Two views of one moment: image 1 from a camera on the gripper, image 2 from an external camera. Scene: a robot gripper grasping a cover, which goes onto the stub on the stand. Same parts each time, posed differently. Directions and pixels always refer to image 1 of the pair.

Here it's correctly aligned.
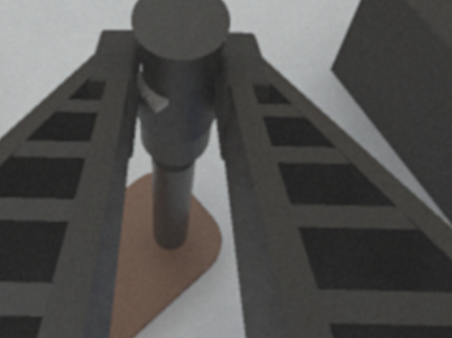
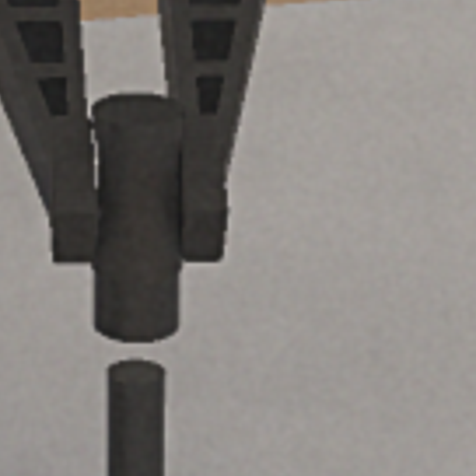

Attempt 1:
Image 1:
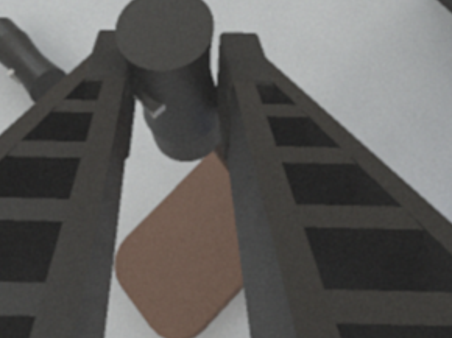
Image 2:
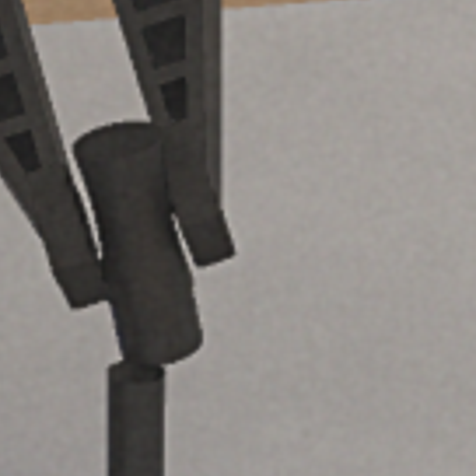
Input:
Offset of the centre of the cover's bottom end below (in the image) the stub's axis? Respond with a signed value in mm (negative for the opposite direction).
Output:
4.7
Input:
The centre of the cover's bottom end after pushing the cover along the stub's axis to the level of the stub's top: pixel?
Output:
[190, 133]

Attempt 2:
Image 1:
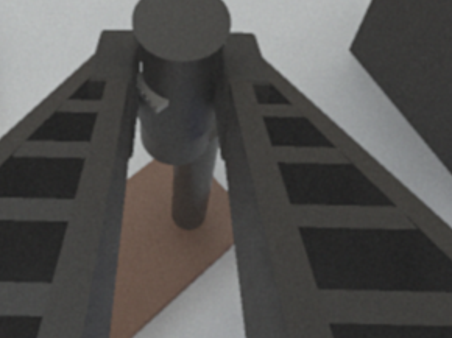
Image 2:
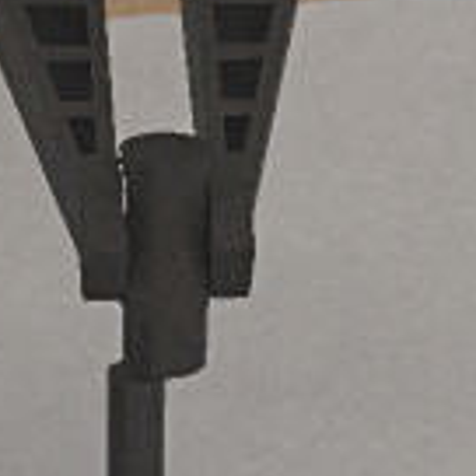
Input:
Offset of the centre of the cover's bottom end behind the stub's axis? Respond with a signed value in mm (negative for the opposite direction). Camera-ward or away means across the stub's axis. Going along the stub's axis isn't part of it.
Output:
-3.7
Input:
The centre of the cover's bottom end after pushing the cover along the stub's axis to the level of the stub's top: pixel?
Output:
[174, 133]

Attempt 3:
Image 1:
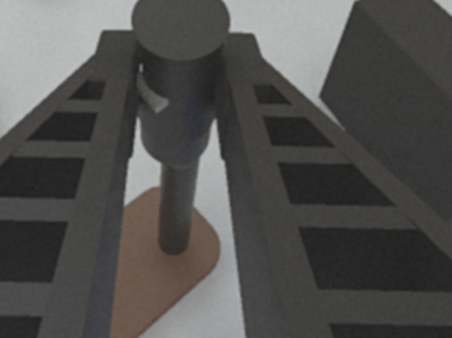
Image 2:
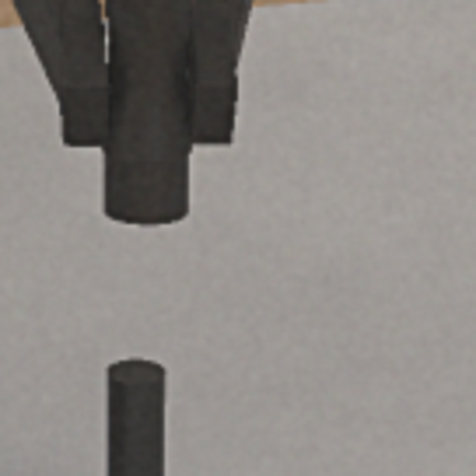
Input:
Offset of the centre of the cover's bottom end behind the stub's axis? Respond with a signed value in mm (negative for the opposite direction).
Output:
-11.3
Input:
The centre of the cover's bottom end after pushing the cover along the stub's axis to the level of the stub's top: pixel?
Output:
[171, 189]

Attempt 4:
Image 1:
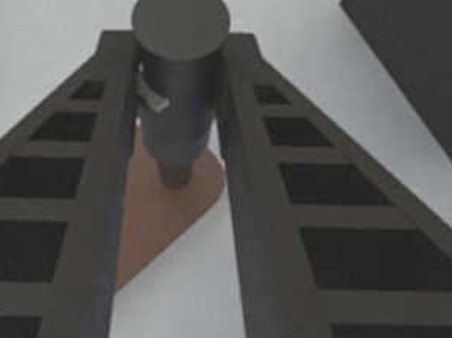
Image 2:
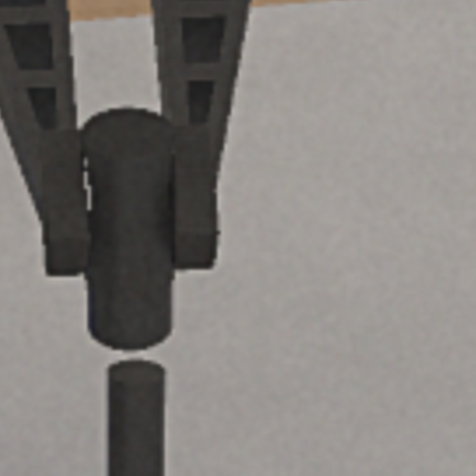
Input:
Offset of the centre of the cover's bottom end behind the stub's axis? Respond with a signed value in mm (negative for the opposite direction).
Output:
-5.1
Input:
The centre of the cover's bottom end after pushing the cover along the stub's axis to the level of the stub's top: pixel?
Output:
[175, 141]
